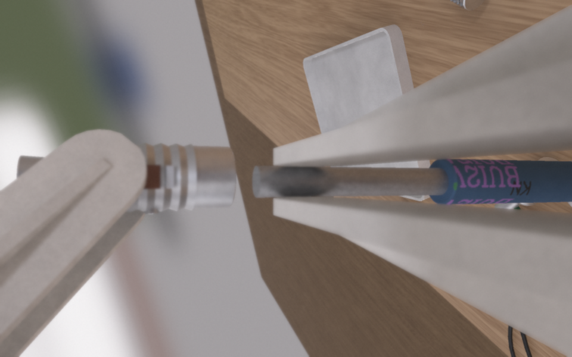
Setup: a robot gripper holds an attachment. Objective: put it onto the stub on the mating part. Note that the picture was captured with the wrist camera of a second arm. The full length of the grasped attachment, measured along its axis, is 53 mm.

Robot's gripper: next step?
Swing the attachment's rear end 3° farther from the camera, pivoting on its leading end. Shift the attachment 1 mm down in the image and 9 mm closer to the camera. Then slide it straight on.
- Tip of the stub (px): (256, 181)
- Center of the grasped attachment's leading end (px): (228, 177)
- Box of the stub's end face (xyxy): [252, 166, 260, 197]
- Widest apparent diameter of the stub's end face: 31 px
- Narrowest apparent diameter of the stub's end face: 8 px
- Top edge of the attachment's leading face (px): (228, 146)
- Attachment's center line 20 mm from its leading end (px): (159, 177)
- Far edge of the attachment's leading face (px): (221, 177)
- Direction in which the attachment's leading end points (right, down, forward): [0.93, 0.00, 0.38]
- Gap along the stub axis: 6 mm
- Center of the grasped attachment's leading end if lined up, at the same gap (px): (234, 181)
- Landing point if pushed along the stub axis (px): (248, 177)
